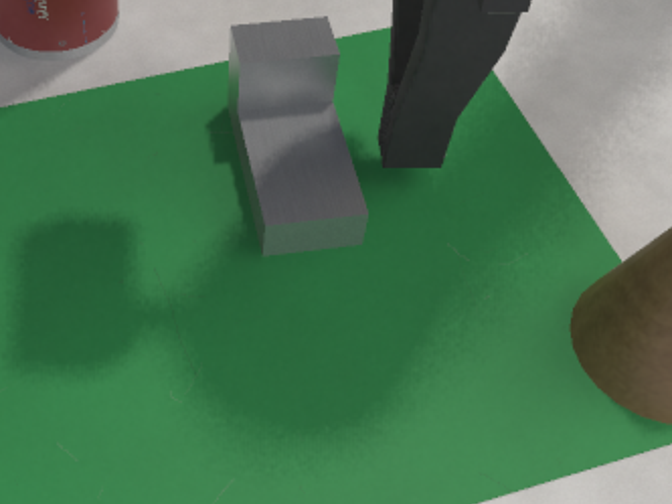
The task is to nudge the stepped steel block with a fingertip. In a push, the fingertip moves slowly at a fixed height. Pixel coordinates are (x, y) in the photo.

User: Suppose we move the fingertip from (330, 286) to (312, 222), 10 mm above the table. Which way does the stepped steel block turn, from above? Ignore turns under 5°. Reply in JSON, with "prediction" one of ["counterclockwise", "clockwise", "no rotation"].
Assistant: {"prediction": "no rotation"}
